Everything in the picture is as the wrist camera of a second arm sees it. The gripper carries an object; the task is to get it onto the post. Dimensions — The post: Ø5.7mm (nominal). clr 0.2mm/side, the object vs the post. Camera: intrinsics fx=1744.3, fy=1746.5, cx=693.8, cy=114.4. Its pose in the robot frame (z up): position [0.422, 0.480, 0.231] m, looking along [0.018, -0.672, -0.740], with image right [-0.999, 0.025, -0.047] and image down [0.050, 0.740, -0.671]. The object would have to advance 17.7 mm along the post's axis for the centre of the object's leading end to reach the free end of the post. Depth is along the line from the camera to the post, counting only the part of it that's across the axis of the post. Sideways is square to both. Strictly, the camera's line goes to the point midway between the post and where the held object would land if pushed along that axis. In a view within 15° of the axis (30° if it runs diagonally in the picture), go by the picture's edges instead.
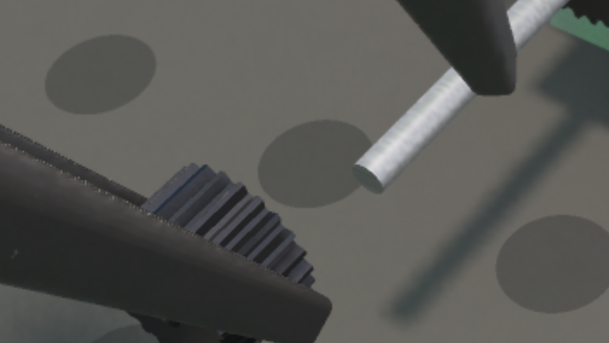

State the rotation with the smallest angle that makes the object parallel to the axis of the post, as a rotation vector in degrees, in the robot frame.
[0, 0, 0]
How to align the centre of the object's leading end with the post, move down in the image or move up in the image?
down
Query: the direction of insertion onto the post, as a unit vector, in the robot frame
[-0.57, -0.82, 0.00]
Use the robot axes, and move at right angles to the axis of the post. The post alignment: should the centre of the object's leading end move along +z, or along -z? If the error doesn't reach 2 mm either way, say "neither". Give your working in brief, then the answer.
Move down in the image ≈ 7.0 mm, along [-0.66, 0.46, -0.59]
Move farther from the camera ≈ -0.4 mm, along [0.49, -0.34, -0.81]
z: 7.0 × -0.59 + -0.4 × -0.81 = -3.8 mm
Final answer: -z
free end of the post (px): (367, 179)
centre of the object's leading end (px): (246, 229)
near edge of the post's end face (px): (373, 173)
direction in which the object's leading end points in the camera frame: [0.55, -0.64, 0.54]
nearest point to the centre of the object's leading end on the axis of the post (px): (284, 264)
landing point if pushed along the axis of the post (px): (331, 146)
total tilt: 0°
